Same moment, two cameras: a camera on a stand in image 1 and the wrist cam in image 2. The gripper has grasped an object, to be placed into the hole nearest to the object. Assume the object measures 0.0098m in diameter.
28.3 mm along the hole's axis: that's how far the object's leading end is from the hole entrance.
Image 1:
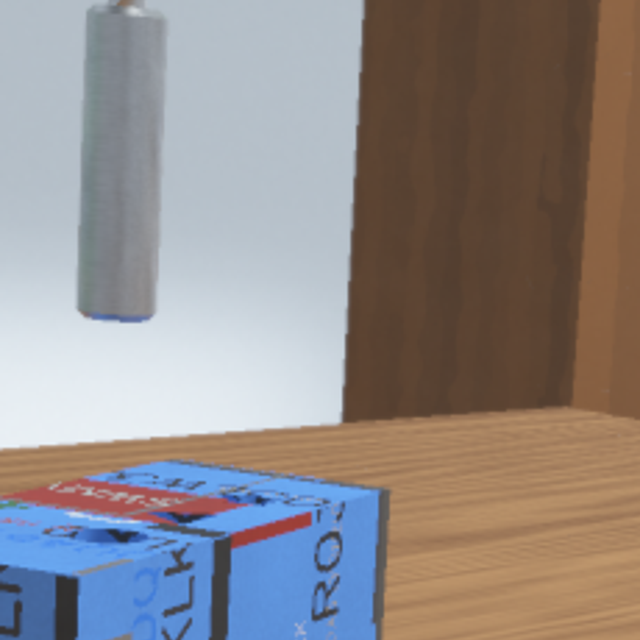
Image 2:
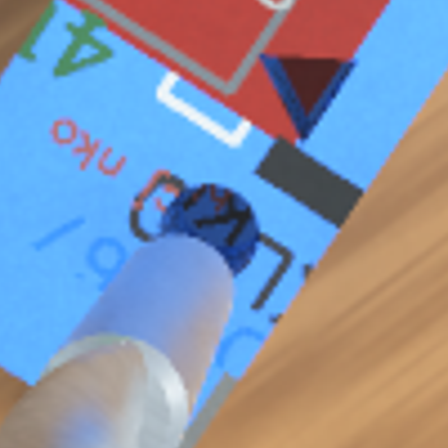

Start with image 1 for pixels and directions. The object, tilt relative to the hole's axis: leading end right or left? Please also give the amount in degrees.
0°
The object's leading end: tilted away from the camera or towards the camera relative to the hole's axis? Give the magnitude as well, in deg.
0°
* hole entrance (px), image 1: (108, 536)
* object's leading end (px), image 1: (116, 318)
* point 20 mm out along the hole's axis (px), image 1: (113, 383)
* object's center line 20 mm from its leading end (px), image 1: (121, 160)
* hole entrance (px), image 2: (209, 233)
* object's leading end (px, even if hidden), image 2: (177, 289)
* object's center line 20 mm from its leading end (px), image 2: (146, 344)
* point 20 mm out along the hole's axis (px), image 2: (188, 270)
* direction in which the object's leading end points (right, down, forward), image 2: [-0.02, -0.09, 1.00]
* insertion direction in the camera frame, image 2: [-0.02, -0.09, 1.00]
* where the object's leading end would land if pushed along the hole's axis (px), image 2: (209, 234)
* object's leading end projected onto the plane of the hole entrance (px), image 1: (108, 536)
